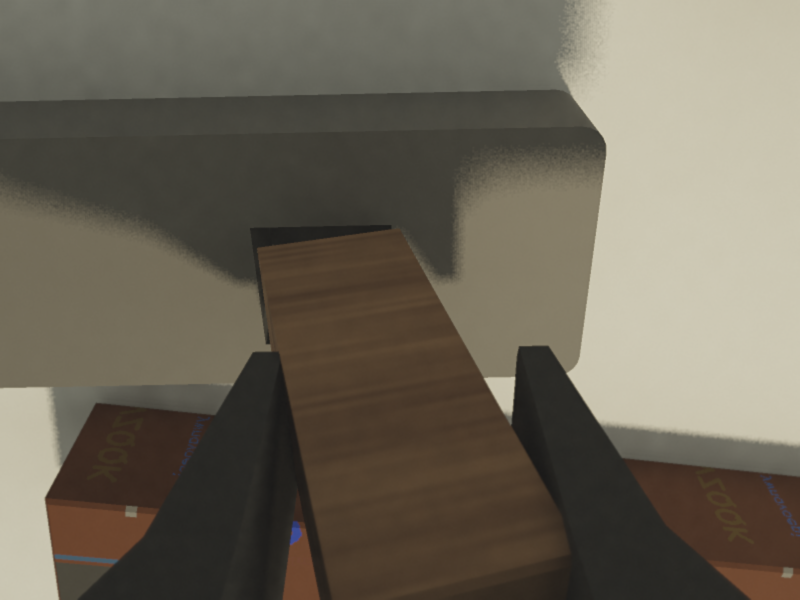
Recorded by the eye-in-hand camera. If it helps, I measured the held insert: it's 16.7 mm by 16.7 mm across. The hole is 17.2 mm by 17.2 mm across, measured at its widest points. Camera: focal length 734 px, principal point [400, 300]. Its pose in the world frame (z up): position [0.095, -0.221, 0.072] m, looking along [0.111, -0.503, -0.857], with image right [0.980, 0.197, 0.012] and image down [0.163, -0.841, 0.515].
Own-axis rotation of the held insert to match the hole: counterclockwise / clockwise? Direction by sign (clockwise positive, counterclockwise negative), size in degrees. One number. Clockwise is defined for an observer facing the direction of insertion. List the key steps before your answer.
Across its tip, its midline runs from [269, 305] to [395, 286]
Matched to the hole, that would run from [269, 305] to [395, 286]
So it's rolled about 0°
So: 0

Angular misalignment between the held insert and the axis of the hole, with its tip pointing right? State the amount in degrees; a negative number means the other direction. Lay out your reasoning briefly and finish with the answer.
Tip at [333, 295]
30 mm back along its center line: [395, 472]
If it were straight, that would be at [310, 469]
The difference has a component of 84.8 px right
At about 11.23 px/mm, that's 84.8 / 11.23 = 7.6 mm
Its tail end leans asin(7.6 / 30) = 15° that way, so its tip points left
So: -15

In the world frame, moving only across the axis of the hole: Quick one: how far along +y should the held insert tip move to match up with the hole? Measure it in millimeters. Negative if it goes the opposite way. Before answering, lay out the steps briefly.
Move right ≈ -1.1 mm, along [1.00, 0.03, 0.00]
Move farther from the camera ≈ 1.2 mm, along [0.03, -1.00, 0.00]
y: -1.1 × 0.03 + 1.2 × -1.0 = -1.2 mm
So: -1.2

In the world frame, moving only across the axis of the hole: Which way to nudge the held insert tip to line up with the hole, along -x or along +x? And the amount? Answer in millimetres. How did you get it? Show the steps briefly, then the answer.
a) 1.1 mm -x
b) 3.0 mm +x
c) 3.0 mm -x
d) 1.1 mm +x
Move right ≈ -1.1 mm, along [1.00, 0.03, 0.00]
Move farther from the camera ≈ 1.2 mm, along [0.03, -1.00, 0.00]
x: -1.1 × 1.0 + 1.2 × 0.03 = -1.1 mm
So: a

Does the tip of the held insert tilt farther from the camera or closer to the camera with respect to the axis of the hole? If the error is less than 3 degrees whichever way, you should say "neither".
neither

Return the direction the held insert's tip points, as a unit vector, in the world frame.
[-0.25, -0.01, -0.97]

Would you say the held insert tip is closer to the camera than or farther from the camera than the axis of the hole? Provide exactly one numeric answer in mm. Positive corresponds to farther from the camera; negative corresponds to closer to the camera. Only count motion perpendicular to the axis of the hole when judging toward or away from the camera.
-1.2

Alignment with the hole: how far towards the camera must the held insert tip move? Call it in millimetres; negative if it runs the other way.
-1.2

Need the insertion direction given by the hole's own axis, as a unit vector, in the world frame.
[0.00, 0.00, -1.00]

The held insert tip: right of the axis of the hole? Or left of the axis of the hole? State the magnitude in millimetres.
right, 1.1 mm

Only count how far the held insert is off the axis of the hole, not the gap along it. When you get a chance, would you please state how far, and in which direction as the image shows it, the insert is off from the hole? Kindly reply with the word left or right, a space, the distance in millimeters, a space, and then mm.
right 1.1 mm
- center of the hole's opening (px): [325, 287]
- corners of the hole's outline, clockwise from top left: [249, 227], [391, 224], [394, 341], [265, 344]
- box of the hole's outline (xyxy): [249, 224, 394, 344]
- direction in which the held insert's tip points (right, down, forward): [-0.26, -0.54, 0.80]
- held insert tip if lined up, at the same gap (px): [323, 302]
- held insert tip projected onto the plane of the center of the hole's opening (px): [335, 280]
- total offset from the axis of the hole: 1.6 mm
